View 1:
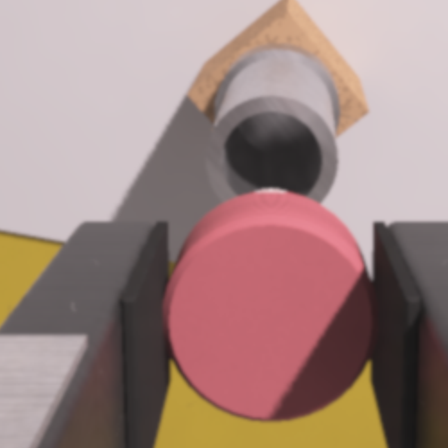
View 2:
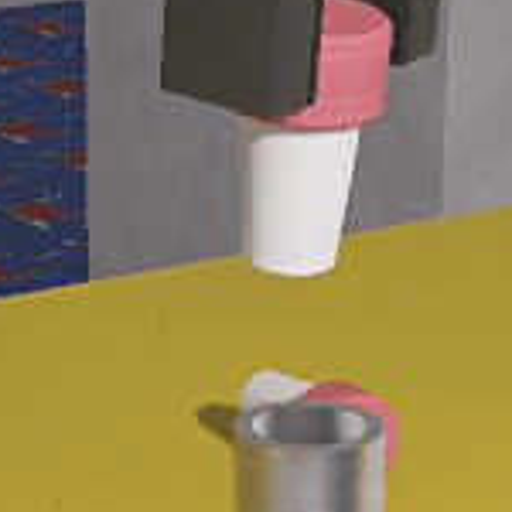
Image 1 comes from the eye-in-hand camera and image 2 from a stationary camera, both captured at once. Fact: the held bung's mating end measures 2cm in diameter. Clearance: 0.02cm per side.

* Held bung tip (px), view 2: x=289, y=257
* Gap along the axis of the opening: 30.3 mm
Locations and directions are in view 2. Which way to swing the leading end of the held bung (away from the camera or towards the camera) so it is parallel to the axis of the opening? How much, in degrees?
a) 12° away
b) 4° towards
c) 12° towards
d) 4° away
b
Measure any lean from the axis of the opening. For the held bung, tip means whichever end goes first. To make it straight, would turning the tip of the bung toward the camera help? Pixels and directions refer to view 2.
Yes
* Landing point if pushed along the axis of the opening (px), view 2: x=286, y=421
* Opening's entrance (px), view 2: x=310, y=425
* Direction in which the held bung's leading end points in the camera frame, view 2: [-0.10, 0.90, 0.43]
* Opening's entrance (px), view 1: x=271, y=160
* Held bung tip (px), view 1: x=270, y=234
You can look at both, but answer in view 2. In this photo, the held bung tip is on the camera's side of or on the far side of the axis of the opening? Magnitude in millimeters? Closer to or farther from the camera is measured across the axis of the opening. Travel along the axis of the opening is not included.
Far side, 1.8 mm
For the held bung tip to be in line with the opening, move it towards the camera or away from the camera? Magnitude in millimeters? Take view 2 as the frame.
Towards, 1.8 mm
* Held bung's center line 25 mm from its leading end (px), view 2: x=300, y=119
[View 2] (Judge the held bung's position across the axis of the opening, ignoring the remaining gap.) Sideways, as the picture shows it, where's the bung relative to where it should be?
Too far left
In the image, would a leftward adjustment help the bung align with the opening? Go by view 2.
No
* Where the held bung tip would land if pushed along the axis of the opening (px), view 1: x=275, y=182
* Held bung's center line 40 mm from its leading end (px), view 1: x=270, y=313
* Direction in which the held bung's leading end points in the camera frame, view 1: [0.00, -0.19, 0.98]
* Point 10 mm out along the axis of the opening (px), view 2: x=311, y=371
